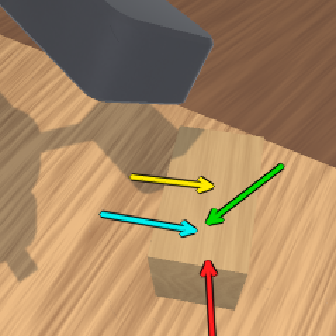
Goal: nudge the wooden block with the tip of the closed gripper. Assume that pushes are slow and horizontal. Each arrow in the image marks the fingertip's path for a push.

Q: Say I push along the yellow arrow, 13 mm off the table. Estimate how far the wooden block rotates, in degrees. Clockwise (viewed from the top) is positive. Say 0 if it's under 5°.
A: 38
